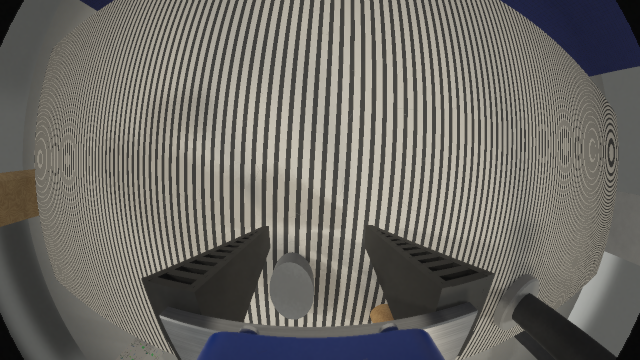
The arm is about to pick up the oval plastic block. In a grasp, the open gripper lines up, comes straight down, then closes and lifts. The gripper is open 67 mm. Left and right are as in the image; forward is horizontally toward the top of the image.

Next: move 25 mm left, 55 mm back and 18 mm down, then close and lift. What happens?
It's held firmly, and lifts cleanly.

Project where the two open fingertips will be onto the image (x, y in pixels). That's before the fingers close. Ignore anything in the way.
(251, 285) and (327, 287)
